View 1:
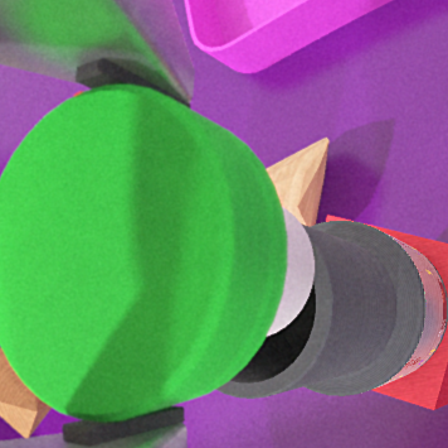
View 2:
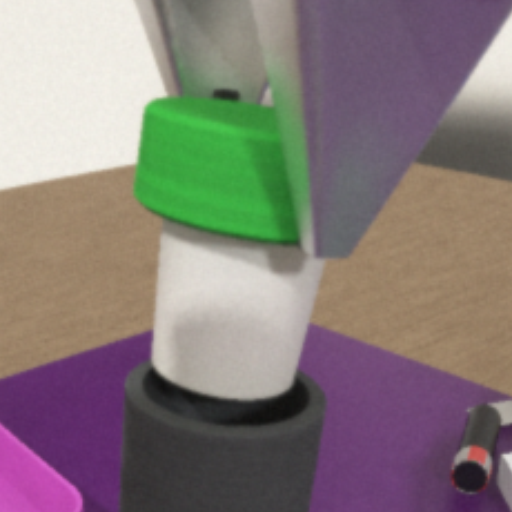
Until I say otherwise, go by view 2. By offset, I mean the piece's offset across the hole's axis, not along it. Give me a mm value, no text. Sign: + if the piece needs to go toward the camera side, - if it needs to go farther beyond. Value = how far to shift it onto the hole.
6

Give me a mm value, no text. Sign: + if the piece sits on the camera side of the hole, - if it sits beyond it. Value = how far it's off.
-6

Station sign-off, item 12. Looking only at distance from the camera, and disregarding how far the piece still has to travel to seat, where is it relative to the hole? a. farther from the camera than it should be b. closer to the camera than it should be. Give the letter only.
a

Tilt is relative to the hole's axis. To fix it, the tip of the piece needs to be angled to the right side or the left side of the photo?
It needs to be angled to the right side.

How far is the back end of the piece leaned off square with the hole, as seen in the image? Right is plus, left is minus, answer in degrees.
4°

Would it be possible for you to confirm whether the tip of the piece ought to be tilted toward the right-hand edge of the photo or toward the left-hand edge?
It ought to be tilted toward the right-hand edge.

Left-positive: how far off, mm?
1 mm

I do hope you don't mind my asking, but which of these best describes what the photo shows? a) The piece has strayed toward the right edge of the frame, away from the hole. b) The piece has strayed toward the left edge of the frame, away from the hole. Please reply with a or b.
b
